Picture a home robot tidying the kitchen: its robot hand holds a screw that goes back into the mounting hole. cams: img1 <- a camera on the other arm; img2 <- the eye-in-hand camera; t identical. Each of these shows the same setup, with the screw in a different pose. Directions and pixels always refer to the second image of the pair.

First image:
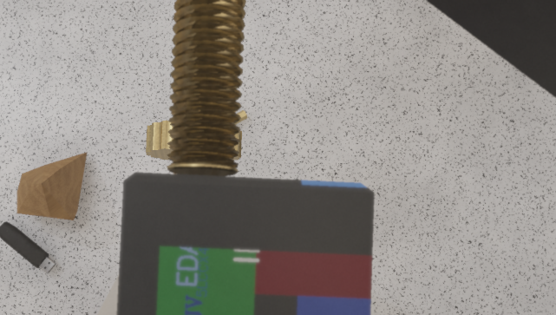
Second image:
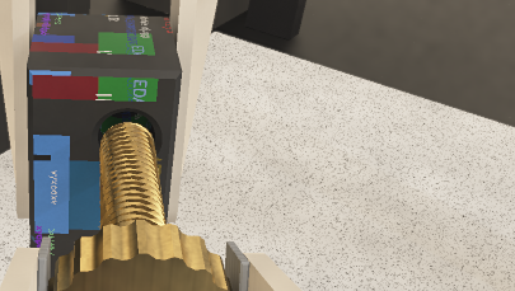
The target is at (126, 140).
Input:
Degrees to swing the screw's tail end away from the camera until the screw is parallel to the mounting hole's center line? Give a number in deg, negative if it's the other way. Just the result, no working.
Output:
0

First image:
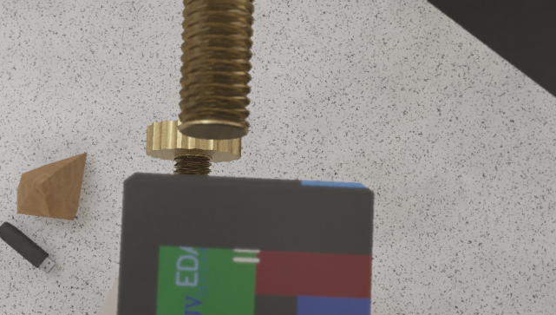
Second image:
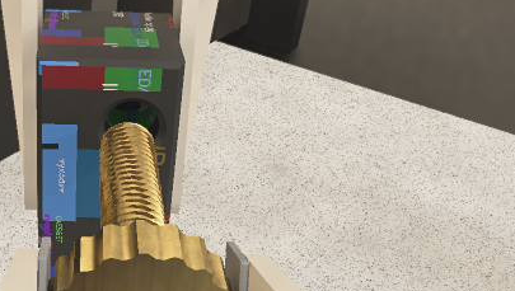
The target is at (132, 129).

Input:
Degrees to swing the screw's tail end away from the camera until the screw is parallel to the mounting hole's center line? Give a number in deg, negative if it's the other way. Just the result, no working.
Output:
-1

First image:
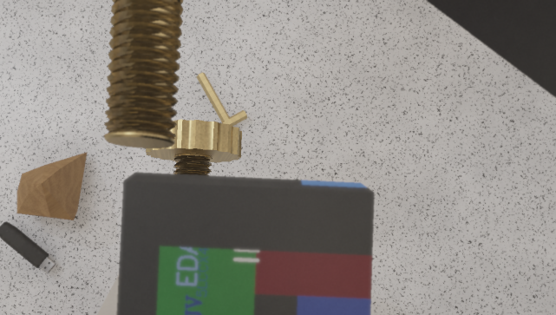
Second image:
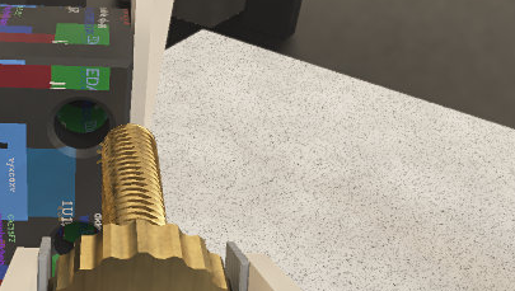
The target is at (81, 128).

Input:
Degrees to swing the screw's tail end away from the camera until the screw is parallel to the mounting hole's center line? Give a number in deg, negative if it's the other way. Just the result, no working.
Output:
0

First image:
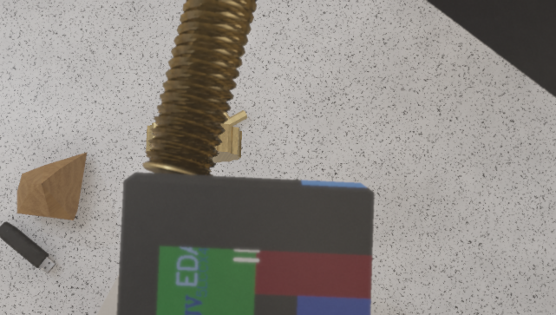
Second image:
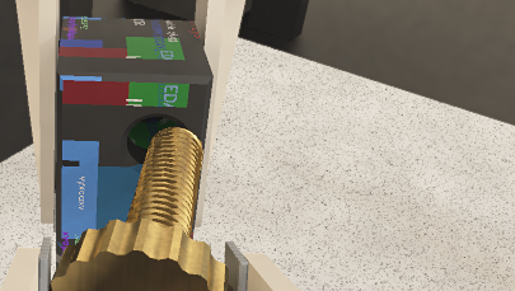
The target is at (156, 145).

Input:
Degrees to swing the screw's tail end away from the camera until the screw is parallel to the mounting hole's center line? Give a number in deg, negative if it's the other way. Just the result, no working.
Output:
3

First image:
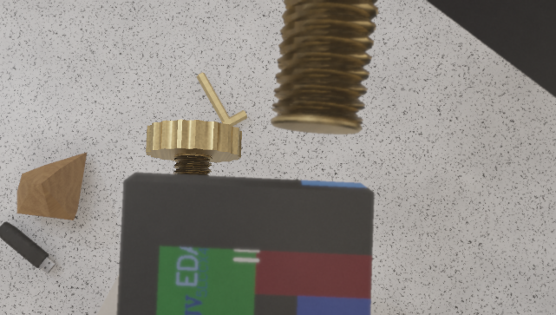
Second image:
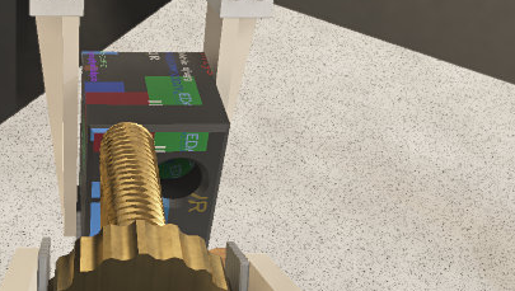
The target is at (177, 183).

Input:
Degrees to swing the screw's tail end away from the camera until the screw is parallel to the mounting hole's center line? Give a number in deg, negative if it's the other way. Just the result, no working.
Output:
7
